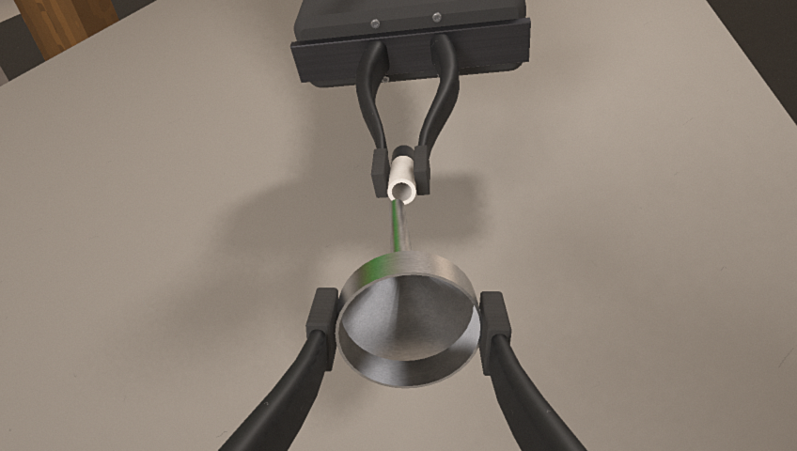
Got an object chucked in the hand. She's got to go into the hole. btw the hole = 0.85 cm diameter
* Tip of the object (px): (396, 205)
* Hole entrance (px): (401, 191)
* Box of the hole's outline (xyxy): [391, 182, 411, 201]
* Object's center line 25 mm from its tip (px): (400, 239)
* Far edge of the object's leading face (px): (396, 212)
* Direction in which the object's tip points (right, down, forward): [-0.05, -0.48, 0.88]
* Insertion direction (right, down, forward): [0.03, -0.44, 0.90]
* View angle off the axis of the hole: 22°
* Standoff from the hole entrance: 24.2 mm

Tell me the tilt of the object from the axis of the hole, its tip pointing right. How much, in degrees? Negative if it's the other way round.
-5

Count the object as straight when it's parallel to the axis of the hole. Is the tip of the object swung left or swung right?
It's swung left.

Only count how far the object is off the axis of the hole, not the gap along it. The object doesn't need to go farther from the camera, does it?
Yes, it does.

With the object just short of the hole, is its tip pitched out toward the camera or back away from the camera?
Out toward the camera

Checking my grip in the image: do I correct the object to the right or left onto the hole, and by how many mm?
Right, 1.6 mm

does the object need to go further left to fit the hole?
no

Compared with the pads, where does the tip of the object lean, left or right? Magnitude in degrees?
4° left
